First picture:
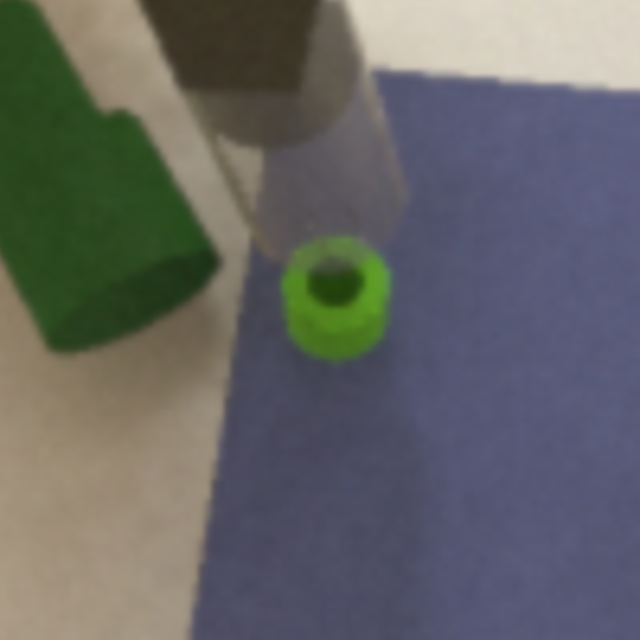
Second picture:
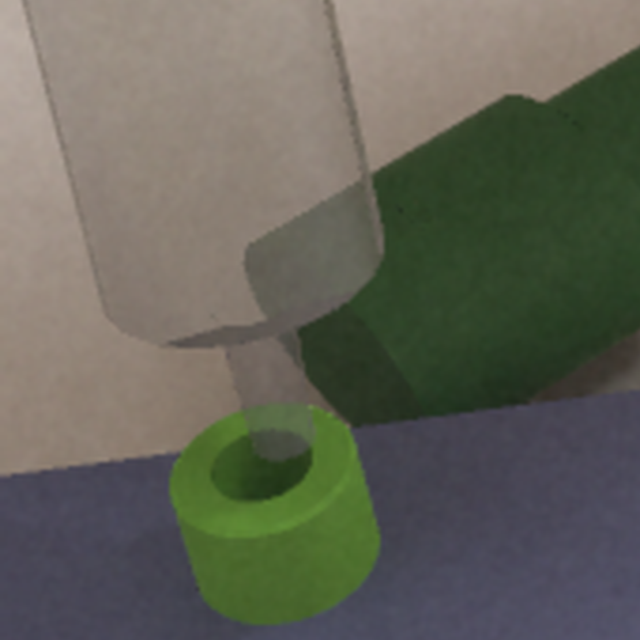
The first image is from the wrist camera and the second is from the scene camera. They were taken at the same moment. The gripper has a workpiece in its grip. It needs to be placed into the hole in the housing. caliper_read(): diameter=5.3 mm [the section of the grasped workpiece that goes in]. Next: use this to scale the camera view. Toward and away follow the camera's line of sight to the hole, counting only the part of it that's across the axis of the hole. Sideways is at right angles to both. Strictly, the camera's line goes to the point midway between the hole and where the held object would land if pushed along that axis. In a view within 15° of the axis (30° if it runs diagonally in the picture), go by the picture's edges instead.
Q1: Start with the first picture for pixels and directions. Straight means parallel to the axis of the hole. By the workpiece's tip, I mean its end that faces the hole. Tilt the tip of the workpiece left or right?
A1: Left

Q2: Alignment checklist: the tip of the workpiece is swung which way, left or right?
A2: right

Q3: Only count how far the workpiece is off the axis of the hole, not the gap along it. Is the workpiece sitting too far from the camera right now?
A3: Yes

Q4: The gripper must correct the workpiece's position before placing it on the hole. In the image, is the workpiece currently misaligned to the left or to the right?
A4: To the right

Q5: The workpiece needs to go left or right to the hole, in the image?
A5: Left

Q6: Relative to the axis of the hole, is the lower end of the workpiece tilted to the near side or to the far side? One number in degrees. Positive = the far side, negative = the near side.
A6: -1.2
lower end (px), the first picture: (347,255)
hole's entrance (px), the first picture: (335,282)
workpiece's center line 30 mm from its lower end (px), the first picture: (298,133)
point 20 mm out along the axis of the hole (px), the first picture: (331,208)
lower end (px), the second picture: (284,441)
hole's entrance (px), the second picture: (262,465)
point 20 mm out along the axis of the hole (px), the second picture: (202,257)
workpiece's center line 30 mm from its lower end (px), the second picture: (197,74)
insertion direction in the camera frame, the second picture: [0.04, 0.79, 0.62]
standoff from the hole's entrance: 3.2 mm
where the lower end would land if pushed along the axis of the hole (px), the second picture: (293,473)
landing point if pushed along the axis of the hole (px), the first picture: (347,267)

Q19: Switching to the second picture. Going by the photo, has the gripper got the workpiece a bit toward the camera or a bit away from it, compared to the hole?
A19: A bit toward the camera, 1.8 mm.

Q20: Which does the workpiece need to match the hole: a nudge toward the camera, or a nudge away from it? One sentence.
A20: It needs a nudge away from the camera.
